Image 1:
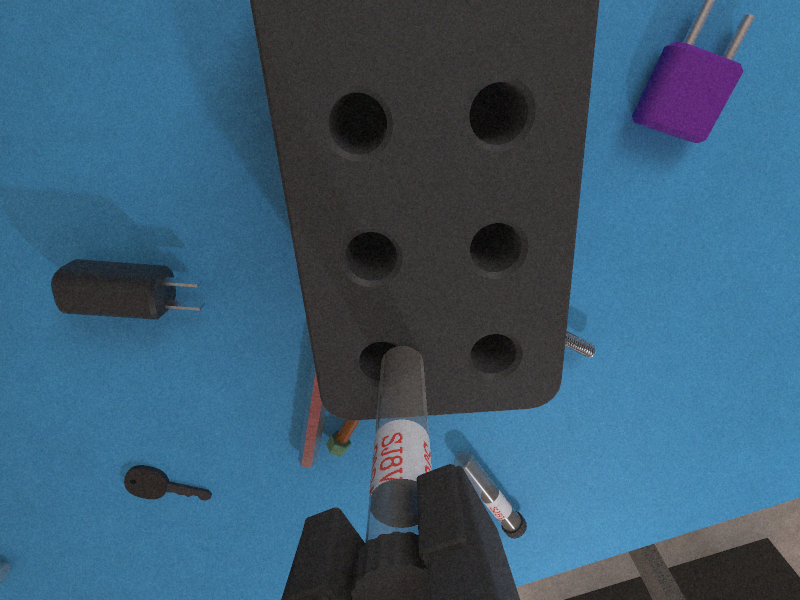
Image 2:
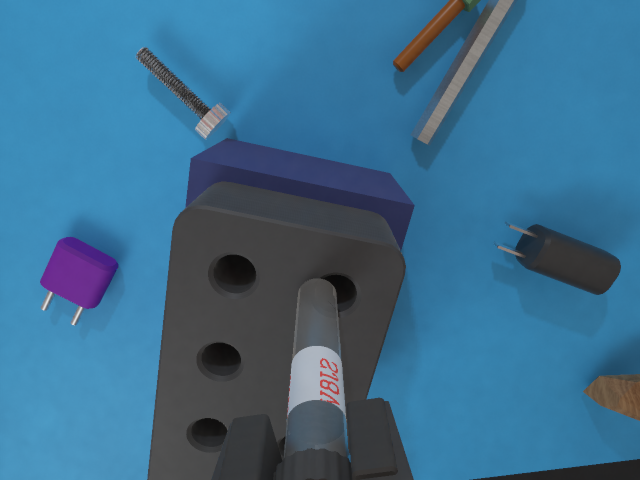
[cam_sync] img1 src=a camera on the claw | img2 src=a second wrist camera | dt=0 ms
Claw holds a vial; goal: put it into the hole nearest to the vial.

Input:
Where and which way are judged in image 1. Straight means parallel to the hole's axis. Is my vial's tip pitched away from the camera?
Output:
Yes.
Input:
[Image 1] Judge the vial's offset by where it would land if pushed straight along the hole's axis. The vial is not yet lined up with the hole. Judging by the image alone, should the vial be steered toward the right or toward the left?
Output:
Toward the left
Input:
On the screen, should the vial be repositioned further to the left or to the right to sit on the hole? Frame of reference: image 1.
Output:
It should be repositioned further to the left.
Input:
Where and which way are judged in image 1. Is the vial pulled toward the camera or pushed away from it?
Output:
pulled
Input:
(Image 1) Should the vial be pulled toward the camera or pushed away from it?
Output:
pushed
